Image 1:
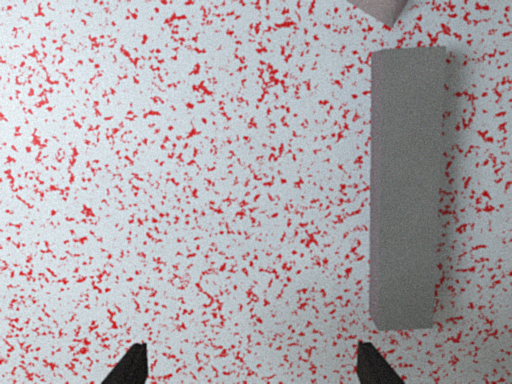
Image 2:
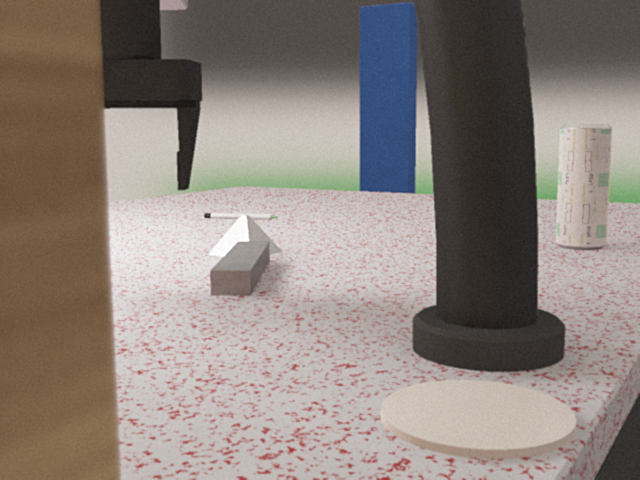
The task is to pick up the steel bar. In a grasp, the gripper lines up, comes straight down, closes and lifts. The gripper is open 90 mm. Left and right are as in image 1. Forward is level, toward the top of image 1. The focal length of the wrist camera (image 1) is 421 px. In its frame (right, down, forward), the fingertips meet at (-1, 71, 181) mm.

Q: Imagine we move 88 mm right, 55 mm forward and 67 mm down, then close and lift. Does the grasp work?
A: Yes.

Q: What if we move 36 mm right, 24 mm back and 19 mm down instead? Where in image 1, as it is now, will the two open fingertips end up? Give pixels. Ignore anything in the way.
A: (234, 376) and (419, 375)

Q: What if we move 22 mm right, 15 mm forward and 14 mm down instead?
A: (200, 309) and (398, 308)

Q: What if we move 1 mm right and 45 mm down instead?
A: (170, 307) and (338, 306)

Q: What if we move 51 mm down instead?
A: (170, 301) and (334, 301)

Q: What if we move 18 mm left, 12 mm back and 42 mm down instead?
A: (134, 330) and (302, 329)

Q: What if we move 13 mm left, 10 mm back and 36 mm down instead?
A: (139, 332) and (313, 331)

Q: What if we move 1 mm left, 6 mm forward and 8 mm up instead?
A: (140, 357) and (360, 355)
